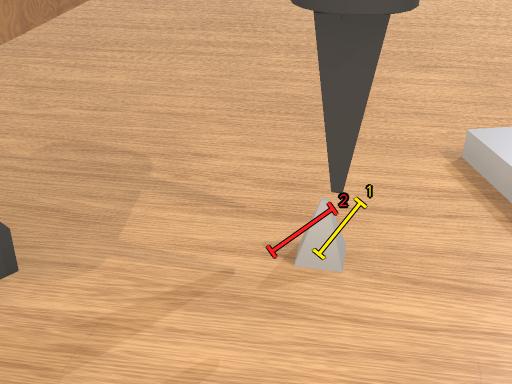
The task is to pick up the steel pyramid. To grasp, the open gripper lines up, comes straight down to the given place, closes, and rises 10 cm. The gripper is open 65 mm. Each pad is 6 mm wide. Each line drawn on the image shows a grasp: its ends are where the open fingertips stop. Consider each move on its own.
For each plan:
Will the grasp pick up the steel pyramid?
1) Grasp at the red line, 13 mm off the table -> No
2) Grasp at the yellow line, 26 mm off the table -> No
